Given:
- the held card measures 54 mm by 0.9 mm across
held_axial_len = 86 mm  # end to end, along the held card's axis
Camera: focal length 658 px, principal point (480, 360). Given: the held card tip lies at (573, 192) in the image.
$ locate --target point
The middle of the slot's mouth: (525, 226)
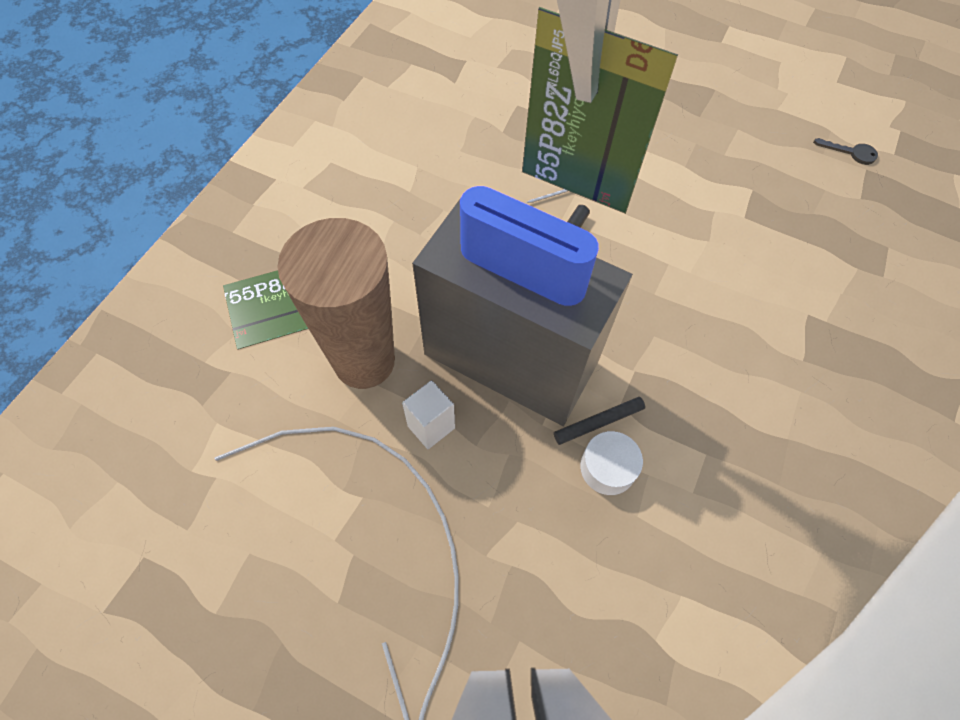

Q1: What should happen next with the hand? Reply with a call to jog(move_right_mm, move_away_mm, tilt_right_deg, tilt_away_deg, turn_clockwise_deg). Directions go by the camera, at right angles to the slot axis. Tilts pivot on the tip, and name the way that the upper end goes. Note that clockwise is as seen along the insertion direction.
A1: jog(-19.7, -17.6, 0, 0, 2)
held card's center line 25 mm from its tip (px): (581, 154)
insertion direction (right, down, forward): [-0.02, 0.45, 0.89]
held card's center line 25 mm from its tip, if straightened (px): (581, 154)
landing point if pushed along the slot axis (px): (570, 204)
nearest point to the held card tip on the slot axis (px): (526, 215)
